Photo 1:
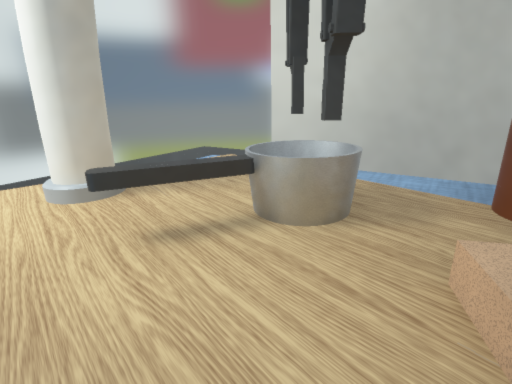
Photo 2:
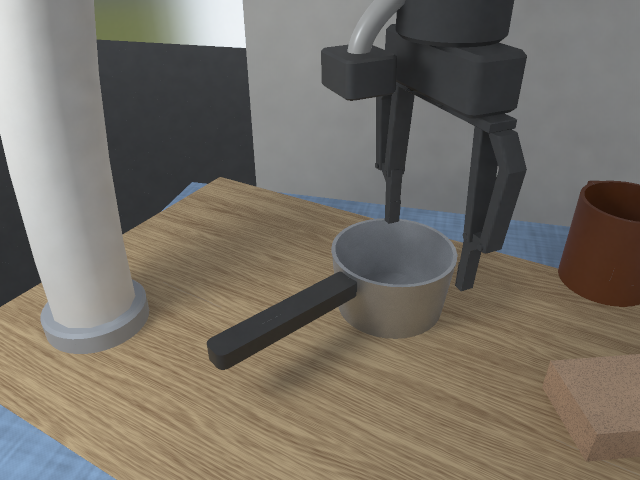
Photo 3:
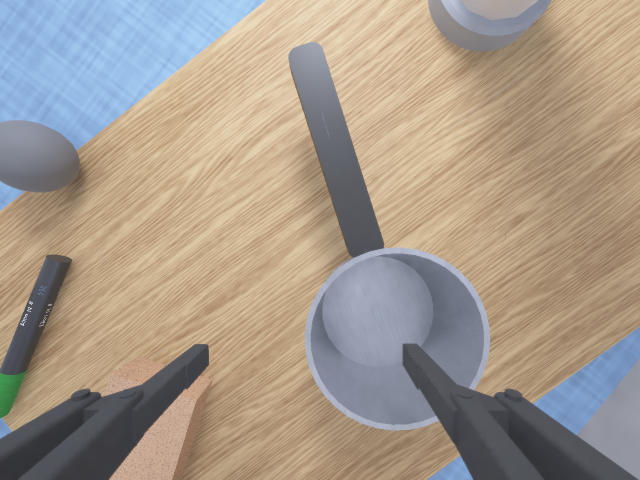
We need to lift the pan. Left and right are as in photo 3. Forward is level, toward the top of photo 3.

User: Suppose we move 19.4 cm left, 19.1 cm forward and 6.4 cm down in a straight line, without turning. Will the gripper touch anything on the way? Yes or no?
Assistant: No
